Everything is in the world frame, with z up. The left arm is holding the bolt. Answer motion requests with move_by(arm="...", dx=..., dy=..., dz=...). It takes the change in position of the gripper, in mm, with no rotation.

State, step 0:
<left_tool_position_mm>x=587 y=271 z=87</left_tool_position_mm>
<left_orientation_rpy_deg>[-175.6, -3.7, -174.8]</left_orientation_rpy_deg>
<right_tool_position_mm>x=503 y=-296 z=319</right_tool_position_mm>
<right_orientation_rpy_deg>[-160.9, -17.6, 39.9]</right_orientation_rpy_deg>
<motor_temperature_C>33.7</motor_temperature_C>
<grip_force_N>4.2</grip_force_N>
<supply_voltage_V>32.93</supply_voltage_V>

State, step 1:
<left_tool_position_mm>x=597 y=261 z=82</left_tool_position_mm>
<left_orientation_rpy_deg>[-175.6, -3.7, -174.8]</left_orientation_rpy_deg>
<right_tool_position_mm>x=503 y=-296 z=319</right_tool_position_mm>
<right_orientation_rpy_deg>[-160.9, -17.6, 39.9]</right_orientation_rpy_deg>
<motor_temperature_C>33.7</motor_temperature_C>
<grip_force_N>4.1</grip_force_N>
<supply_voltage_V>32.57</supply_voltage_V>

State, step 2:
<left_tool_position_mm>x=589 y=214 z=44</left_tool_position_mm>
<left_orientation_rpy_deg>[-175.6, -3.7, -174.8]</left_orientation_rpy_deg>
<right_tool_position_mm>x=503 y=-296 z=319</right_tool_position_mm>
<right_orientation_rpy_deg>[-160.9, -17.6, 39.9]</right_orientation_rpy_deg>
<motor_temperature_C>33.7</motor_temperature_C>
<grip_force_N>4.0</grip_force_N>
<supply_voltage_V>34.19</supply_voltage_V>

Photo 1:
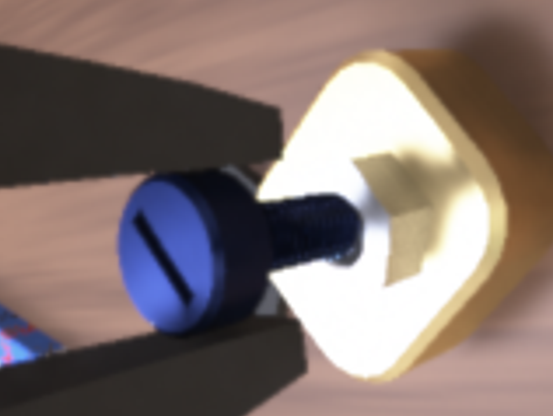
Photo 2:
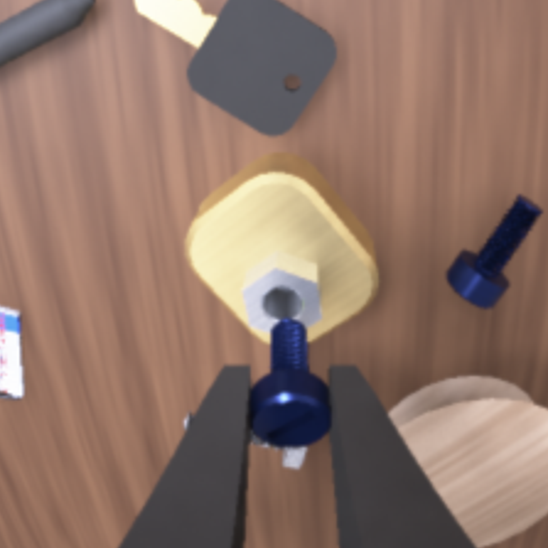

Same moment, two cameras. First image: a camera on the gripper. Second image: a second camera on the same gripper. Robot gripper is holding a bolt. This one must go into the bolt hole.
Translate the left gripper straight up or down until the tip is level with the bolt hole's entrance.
move_by(arm="left", dx=0, dy=0, dz=-4)
